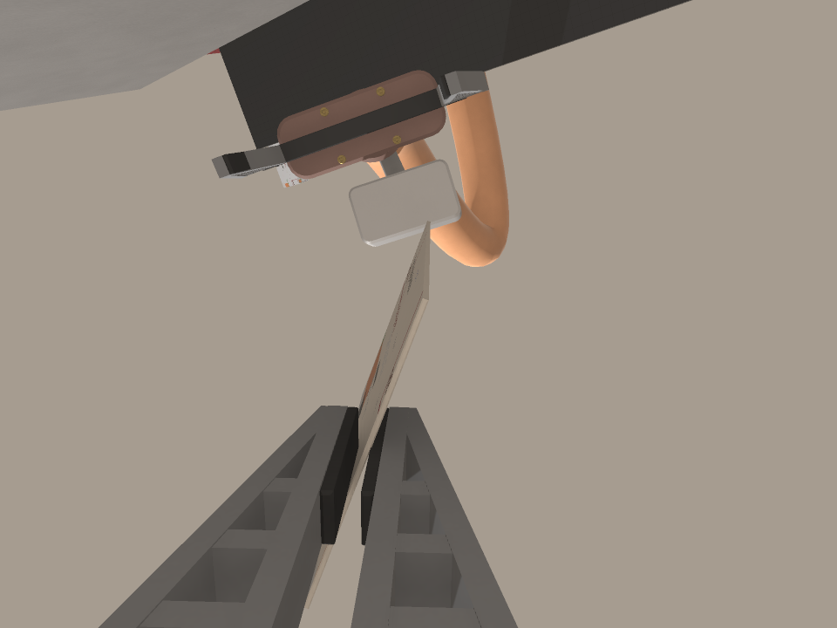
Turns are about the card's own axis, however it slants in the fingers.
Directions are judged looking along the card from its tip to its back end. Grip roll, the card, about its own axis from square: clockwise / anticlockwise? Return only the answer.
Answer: anticlockwise
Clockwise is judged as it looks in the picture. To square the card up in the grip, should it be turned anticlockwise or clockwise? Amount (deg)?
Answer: 20 degrees anticlockwise
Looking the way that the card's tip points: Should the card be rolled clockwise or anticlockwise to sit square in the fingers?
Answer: anticlockwise
